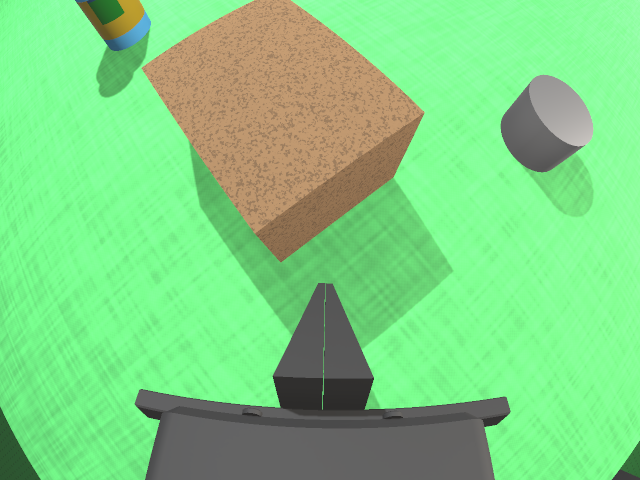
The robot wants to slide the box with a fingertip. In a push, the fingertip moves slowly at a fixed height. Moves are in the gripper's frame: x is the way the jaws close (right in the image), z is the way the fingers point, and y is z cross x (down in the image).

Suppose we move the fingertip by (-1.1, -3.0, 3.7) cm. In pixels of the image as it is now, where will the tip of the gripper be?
(298, 171)

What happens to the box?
It slides along with almost no turn.
